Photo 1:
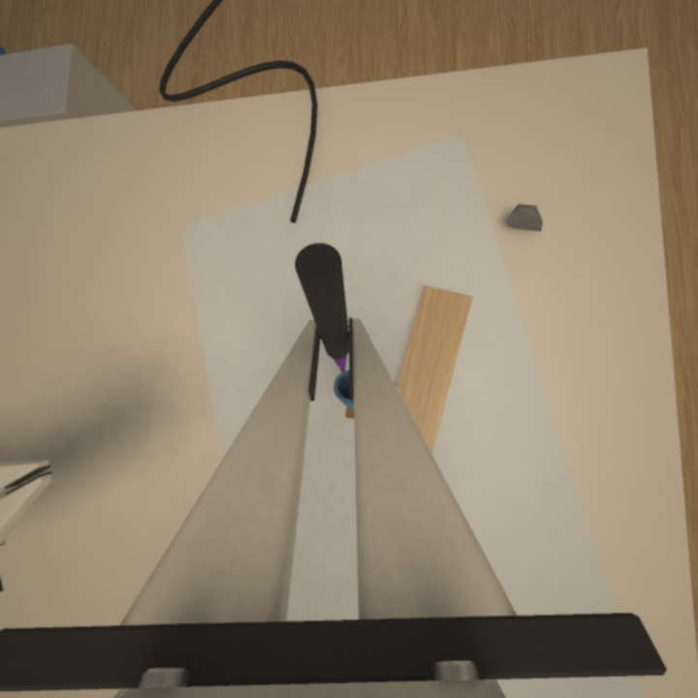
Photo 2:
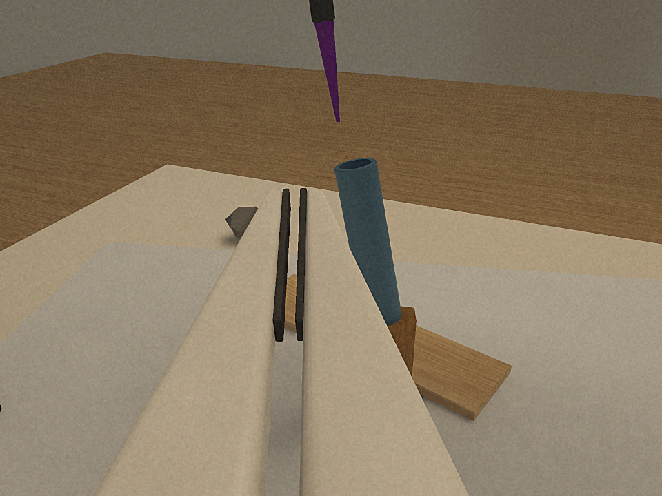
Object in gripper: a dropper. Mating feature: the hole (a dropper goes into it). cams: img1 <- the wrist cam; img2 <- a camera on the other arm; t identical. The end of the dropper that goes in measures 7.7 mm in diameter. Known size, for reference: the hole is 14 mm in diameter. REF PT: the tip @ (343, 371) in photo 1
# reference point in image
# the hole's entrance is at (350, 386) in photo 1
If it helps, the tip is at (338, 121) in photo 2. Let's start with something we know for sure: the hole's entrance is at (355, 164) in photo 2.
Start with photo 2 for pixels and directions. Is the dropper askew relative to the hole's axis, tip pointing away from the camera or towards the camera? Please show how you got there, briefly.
If it were straight, the dropper would be seen about 80° from end-on
It's seen about 85° from end-on
Its rear end leans 85 - 80 = 5° away from the camera, so its tip points towards the camera
Final answer: towards
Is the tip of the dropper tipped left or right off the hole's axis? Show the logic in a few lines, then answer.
Tip at (338, 121)
30 mm back along its center line: (327, 45)
If it were straight, that would be at (324, 46)
The difference has a component of 3.2 px right
At about 2.55 px/mm, that's 3.2 / 2.55 = 1.3 mm
Its rear end leans asin(1.3 / 30) = 2° that way, so its tip points left
Final answer: left
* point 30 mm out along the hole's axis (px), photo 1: (341, 373)
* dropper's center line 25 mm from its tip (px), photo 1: (340, 357)
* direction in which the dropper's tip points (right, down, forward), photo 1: [0.02, 0.29, 0.96]
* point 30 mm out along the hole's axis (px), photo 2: (342, 92)
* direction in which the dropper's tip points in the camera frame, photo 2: [0.15, 0.94, 0.30]
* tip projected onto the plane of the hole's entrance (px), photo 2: (346, 165)
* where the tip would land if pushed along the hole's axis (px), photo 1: (348, 379)
